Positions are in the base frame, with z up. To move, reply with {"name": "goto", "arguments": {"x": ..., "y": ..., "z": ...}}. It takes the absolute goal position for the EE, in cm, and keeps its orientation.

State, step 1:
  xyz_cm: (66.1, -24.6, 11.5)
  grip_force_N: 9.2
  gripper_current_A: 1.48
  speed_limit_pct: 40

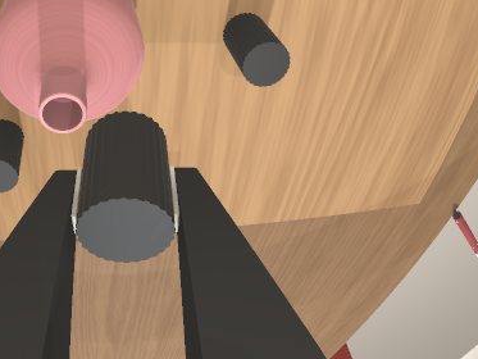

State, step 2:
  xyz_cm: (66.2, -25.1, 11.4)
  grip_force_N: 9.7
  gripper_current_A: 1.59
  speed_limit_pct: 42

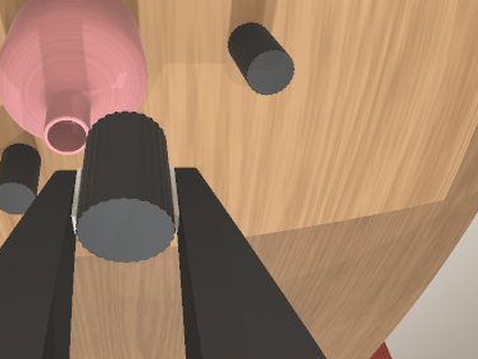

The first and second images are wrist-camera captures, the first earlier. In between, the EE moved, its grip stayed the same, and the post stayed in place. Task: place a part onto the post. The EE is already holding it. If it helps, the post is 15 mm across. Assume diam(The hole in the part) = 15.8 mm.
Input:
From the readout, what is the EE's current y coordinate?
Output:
-25.1
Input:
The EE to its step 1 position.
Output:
{"name": "goto", "arguments": {"x": 66.1, "y": -24.6, "z": 11.5}}
